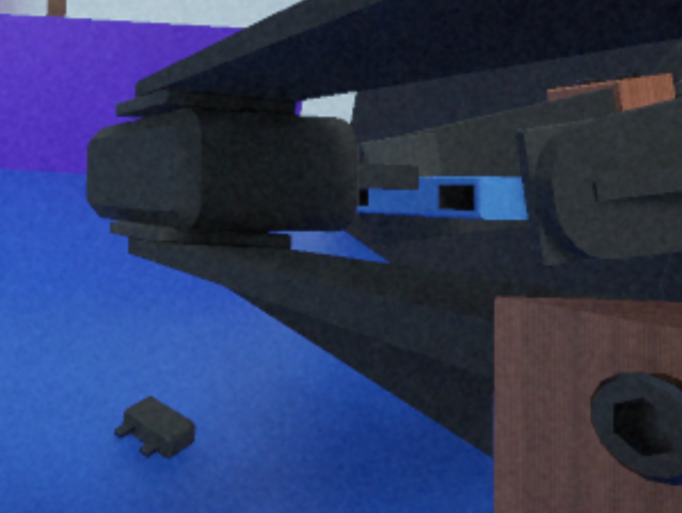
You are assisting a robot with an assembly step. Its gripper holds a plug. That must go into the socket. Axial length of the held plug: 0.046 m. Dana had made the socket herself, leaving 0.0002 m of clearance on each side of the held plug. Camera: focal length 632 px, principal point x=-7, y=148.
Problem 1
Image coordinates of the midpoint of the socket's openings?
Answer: x=401, y=195
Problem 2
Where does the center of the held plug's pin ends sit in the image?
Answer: x=355, y=178
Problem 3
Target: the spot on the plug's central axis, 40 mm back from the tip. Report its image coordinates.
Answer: x=158, y=171
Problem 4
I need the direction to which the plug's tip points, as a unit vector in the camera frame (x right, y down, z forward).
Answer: [0.98, 0.04, 0.21]
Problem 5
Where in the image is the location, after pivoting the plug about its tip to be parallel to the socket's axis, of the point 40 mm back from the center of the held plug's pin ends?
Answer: x=157, y=171
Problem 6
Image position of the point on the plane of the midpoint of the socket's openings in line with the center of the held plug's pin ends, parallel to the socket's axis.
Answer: x=391, y=179
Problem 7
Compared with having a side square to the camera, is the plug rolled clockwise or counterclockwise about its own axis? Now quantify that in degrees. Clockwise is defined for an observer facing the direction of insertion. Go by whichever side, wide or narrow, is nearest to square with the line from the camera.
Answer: counterclockwise, 2°
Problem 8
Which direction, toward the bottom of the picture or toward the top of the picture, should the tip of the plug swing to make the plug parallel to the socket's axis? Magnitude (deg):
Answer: 0°
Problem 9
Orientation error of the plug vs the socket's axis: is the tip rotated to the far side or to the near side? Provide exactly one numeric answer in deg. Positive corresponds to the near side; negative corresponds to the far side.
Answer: 0
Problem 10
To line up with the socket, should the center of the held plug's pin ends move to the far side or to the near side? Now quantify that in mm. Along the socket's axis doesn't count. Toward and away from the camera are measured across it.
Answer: near side, 2 mm
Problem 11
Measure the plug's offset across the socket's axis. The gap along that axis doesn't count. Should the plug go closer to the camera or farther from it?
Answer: Closer
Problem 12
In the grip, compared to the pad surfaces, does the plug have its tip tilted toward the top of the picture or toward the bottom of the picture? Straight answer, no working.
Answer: up
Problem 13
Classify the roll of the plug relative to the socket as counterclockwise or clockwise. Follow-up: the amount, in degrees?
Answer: 0°
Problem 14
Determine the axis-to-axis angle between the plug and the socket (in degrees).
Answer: 0°
